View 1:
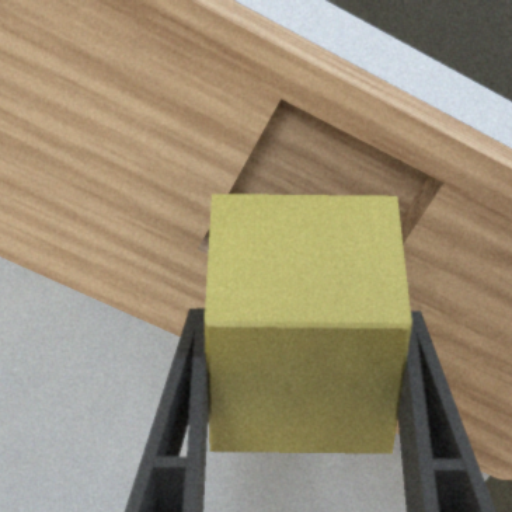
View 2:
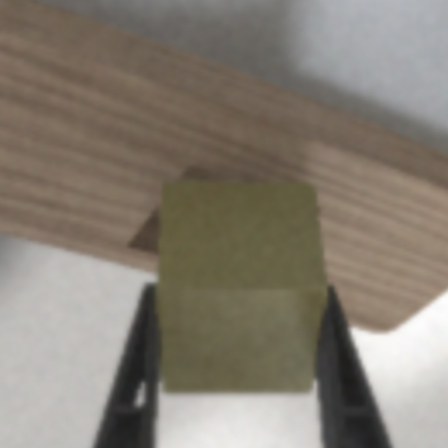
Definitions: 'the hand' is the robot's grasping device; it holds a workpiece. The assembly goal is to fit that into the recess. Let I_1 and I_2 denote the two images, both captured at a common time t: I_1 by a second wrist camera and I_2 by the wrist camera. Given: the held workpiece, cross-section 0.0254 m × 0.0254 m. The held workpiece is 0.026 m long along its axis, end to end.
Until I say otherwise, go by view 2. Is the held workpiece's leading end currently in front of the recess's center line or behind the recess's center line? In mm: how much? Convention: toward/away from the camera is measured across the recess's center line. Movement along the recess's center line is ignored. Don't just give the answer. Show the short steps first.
View 2: leading end at [236, 237], recess at [221, 227]
View 1: leading end at [301, 262], recess at [318, 217]
Let g be the gap along the axis, d the offset away from view 2's camera, and s the offset to the right in view 2
s ≈ 2.6 mm
In view 2 it looks 1.8 mm out along the axis: 0.81 g + 0.59 d - 0.01 s = 1.8
In view 1 it looks 6.4 mm out along the axis: 0.44 g - 0.9 d - 0.02 s = 6.4
Solving: g = 5.5 mm, d = -4.5 mm
Final answer: in front, 4.5 mm
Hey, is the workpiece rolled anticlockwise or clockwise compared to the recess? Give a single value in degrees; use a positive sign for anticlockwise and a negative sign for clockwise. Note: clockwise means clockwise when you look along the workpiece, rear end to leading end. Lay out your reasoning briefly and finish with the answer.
Across its leading end, its midline runs from [167, 236] to [305, 238]
Matched to the recess, that would run from [174, 212] to [295, 261]
So it's rolled about 27° anticlockwise
Final answer: 27
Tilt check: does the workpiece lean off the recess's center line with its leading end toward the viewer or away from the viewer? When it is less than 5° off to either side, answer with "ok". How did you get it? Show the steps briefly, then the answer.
Leading end at [236, 237]
20 mm back along its center line: [238, 319]
If it were straight, that would be at [240, 335]
The difference has a component of 14.0 px toward the viewer
At about 3.08 px/mm, that's 14.0 / 3.08 = 4.5 mm
Its rear end leans asin(4.5 / 20) = 13° that way, so its leading end points away from the viewer
Final answer: away
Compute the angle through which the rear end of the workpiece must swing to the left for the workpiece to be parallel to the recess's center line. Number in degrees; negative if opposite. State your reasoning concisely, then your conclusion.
Leading end at [236, 237]
20 mm back along its center line: [238, 319]
If it were straight, that would be at [240, 335]
The difference has a component of 0.9 px to the left
At about 6.12 px/mm, that's 0.9 / 6.12 = 0.1 mm
Its rear end leans asin(0.1 / 20) = 0° that way
Final answer: 0
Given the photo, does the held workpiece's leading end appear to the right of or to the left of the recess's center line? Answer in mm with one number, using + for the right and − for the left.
2.6
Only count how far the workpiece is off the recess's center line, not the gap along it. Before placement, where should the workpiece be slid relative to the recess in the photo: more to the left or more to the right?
It should be slid more to the left.
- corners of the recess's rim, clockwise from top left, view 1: [280, 98], [444, 182], [351, 321], [197, 249]
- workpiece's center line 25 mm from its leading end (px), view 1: [304, 389]
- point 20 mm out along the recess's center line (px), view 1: [320, 284]
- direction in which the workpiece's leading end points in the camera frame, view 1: [0.00, -0.74, 0.67]
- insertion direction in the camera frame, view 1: [0.02, -0.57, 0.82]
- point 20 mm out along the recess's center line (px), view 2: [224, 321]
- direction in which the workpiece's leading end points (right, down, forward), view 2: [0.00, -0.74, 0.67]
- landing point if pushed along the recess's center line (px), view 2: [235, 212]
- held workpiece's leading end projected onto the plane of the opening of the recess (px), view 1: [301, 244]
